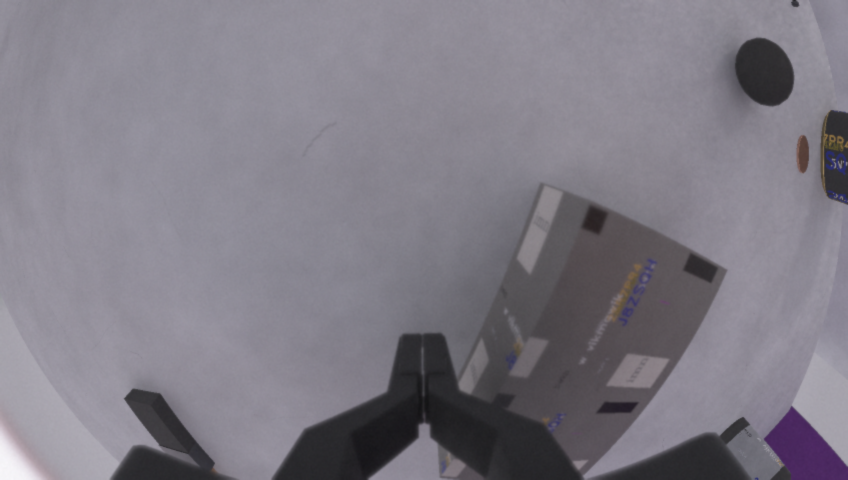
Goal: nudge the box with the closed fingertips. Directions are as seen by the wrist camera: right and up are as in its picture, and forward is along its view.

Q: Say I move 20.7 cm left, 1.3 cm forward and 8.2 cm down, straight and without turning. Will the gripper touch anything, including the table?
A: No.

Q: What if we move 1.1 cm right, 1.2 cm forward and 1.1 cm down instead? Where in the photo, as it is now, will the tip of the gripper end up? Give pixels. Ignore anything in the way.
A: (452, 374)
